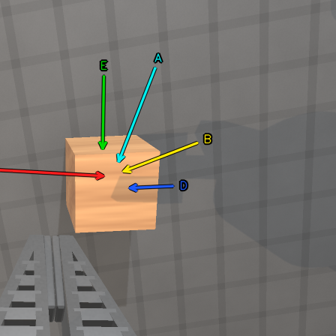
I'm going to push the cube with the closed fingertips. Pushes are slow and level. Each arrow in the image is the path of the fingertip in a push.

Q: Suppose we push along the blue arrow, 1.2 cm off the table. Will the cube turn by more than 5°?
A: Yes
